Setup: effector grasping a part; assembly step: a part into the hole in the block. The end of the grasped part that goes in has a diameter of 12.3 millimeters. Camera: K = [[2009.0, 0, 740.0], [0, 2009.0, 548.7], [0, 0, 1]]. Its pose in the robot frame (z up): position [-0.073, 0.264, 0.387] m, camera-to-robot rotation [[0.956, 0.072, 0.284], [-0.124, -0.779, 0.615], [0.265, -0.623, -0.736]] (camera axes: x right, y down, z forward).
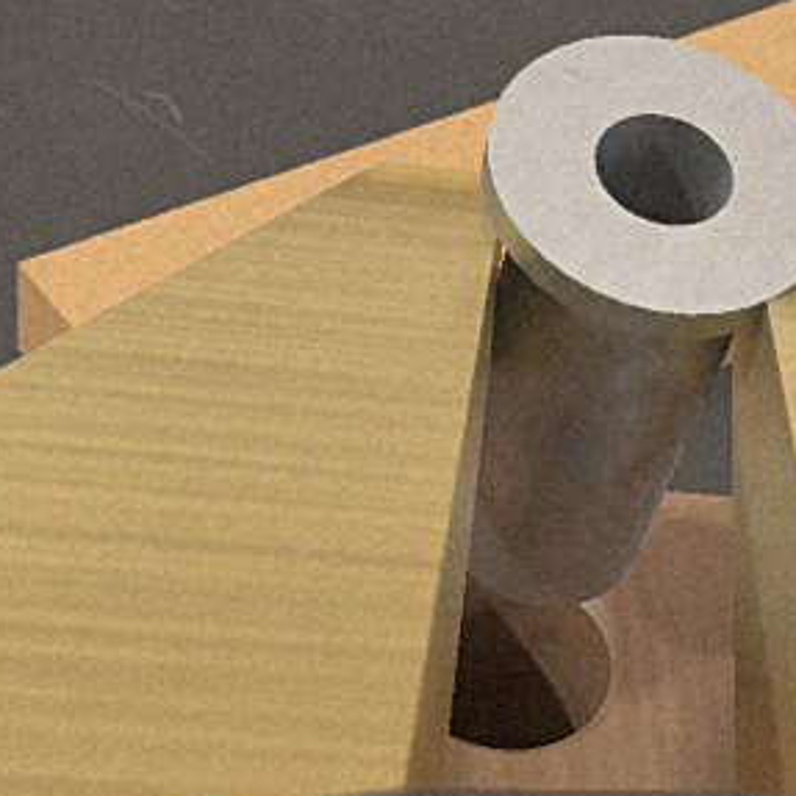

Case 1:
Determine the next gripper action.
Tilt the part's top 9° away from the camera, pivoting on its bottom. Move the part 1.7 mm towards the camera. Then guide it straight in.

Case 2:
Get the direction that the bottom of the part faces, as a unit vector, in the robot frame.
[0.02, 0.16, -0.99]

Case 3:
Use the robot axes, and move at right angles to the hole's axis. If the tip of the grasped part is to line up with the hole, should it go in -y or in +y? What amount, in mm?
1.7 mm -y

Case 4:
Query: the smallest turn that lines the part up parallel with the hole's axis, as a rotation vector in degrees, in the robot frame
[-9, 1, 0]
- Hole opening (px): (504, 648)
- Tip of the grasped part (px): (542, 516)
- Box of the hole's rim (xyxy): [392, 560, 613, 742]
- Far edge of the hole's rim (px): (529, 566)
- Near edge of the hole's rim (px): (477, 737)
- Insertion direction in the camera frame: [-0.27, 0.62, 0.74]
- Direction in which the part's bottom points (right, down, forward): [-0.26, 0.49, 0.83]

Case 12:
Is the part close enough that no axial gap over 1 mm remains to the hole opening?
No
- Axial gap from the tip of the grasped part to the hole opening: 11.2 mm
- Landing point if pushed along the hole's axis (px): (508, 628)
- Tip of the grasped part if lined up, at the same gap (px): (538, 537)
